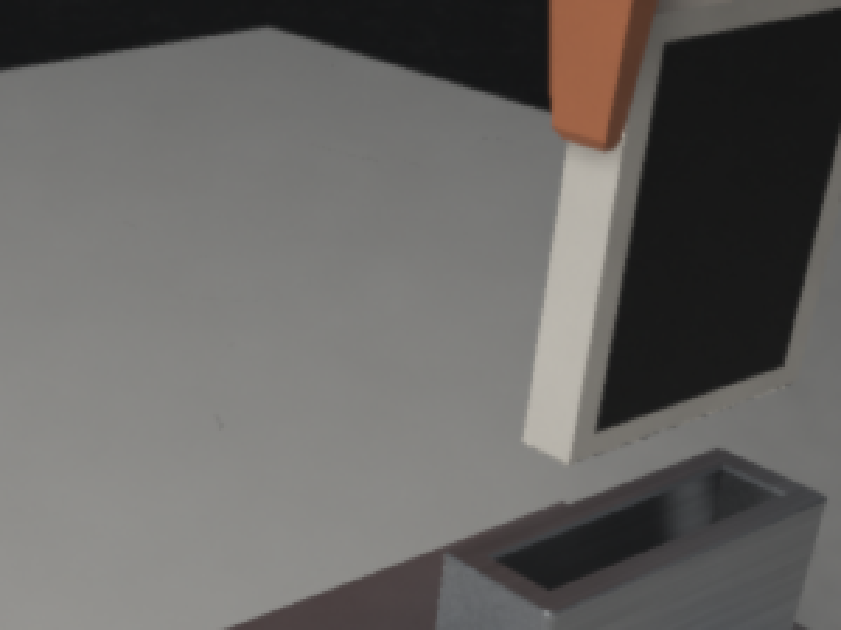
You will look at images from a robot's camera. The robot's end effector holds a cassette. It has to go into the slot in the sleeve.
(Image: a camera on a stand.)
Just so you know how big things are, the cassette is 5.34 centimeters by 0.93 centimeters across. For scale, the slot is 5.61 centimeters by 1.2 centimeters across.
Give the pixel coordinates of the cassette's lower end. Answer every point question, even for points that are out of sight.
[663, 417]
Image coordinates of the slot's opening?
[642, 523]
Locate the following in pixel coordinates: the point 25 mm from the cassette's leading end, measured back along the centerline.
[694, 264]
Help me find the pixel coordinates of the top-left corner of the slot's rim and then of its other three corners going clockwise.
[492, 556], [723, 466], [781, 492], [549, 588]
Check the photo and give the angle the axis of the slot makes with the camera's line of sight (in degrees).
63
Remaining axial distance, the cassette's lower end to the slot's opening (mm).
18.9 mm
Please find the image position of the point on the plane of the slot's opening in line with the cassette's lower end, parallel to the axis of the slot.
[642, 523]
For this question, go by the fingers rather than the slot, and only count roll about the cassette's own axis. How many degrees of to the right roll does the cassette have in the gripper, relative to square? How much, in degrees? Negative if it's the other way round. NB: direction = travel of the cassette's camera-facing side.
0
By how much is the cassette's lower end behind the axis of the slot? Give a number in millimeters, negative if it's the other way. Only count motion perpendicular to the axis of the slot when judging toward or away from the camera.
0.0
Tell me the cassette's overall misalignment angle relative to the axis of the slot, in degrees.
0
